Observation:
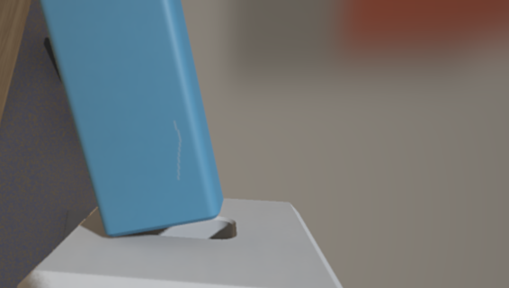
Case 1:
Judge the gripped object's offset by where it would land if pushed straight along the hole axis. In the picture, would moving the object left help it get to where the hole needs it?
No
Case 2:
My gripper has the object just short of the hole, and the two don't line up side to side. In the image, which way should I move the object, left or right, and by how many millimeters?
Right, 1.2 mm
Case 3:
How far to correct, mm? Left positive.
-1.2 mm
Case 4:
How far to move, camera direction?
7.3 mm away from the camera.
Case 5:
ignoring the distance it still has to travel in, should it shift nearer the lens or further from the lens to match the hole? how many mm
further from the lens, 7.3 mm
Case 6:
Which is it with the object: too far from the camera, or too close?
Too close to the camera, 7.3 mm.
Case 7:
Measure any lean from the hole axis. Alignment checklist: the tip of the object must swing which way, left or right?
left
